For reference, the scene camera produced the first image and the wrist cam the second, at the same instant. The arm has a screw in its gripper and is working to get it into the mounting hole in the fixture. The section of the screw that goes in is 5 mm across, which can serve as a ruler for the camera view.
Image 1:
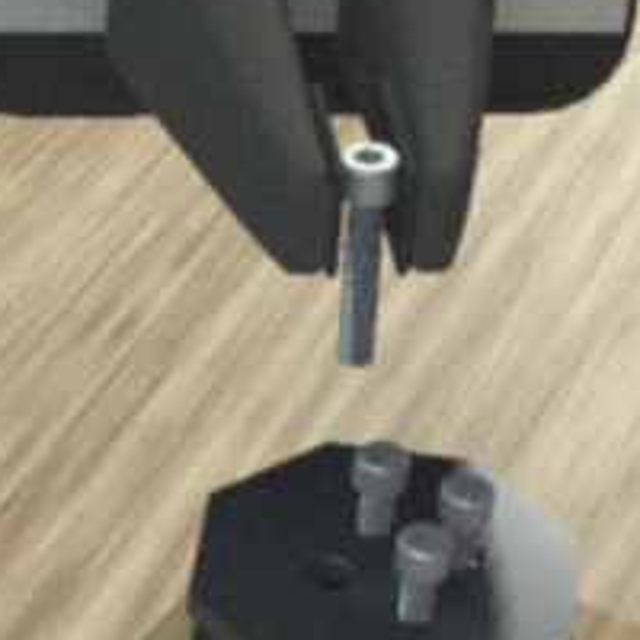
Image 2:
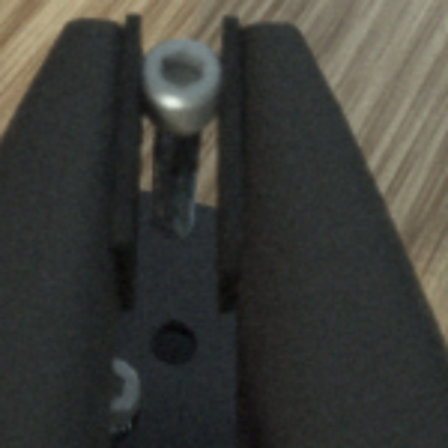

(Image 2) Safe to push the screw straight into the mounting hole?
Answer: Yes. It's lined up and straight, so push it straight in.
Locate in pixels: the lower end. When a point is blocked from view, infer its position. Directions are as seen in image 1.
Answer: [355, 359]
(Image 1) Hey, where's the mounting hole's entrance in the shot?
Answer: [330, 572]
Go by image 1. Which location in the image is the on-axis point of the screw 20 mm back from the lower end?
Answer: [364, 227]
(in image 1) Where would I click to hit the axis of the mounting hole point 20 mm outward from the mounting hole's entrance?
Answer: [342, 460]
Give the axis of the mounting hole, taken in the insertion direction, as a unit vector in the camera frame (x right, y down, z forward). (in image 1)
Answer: [-0.07, 0.73, 0.68]
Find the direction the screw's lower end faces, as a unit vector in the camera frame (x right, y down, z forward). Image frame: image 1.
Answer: [-0.04, 0.75, 0.66]
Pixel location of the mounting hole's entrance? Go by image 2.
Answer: [172, 342]
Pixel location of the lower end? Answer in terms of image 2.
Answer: [171, 222]
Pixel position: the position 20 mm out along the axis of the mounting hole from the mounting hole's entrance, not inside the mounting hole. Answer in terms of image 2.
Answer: [173, 284]
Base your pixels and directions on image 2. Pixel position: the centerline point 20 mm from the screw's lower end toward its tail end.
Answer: [177, 129]
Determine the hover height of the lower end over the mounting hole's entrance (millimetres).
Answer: 37
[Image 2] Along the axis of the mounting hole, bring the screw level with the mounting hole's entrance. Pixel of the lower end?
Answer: [170, 342]
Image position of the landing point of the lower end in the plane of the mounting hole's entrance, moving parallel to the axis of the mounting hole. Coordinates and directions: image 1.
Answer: [333, 572]
